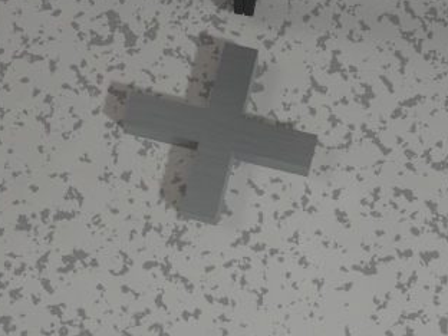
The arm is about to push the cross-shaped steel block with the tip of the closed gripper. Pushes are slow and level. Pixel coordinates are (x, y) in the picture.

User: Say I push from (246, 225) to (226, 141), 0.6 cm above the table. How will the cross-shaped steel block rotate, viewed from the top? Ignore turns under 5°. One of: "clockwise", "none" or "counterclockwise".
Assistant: none
